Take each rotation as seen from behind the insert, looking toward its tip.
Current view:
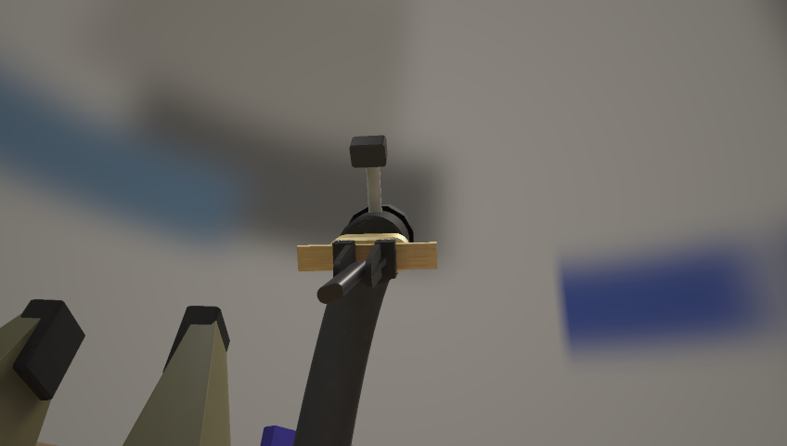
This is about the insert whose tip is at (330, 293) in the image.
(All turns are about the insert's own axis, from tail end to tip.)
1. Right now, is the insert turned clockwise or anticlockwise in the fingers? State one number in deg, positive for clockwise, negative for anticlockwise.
19
